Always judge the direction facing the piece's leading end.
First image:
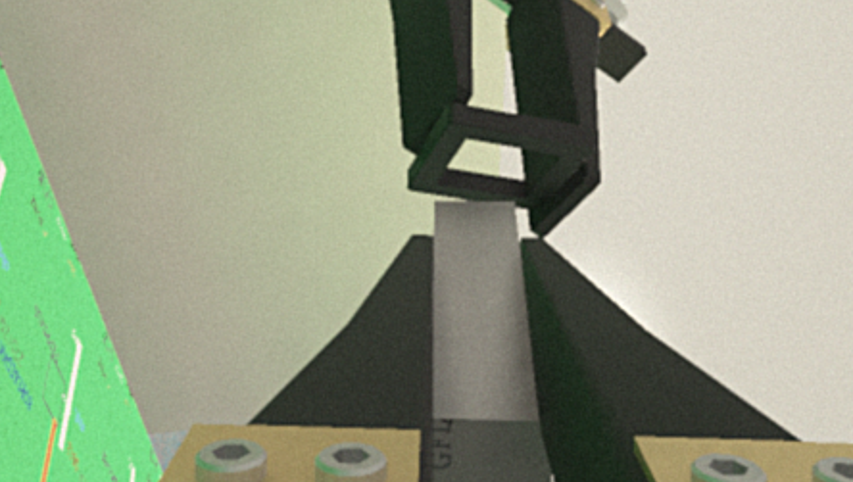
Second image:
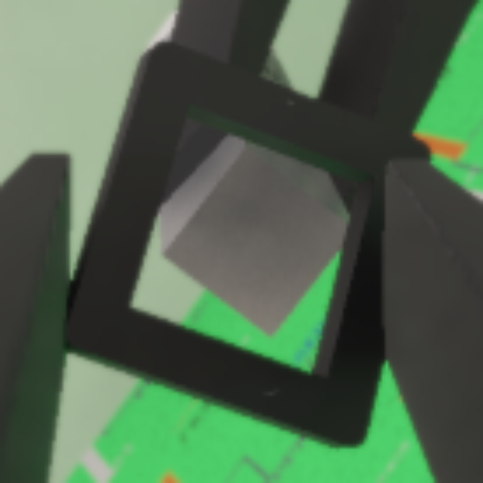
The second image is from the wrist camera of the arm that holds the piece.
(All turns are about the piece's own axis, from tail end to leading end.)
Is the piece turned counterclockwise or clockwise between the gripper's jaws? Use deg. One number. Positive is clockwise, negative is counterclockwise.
-16
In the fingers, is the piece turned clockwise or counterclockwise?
Counterclockwise
